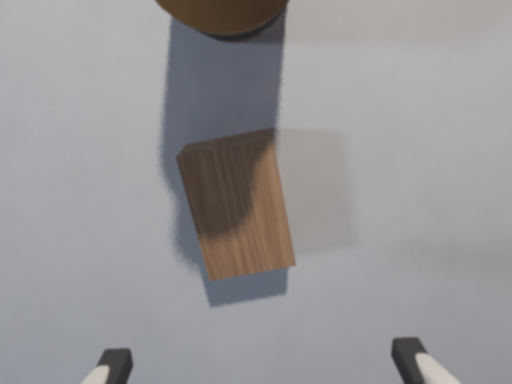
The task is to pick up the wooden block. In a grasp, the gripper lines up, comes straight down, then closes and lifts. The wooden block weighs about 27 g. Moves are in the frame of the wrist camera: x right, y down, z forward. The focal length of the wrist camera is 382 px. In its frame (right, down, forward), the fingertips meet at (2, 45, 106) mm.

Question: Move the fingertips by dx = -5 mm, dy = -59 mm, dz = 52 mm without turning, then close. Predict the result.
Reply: It's held firmly, and lifts cleanly.

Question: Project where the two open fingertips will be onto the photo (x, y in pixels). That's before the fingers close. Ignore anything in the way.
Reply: (161, 160) and (334, 154)

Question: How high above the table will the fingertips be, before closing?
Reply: 6 mm
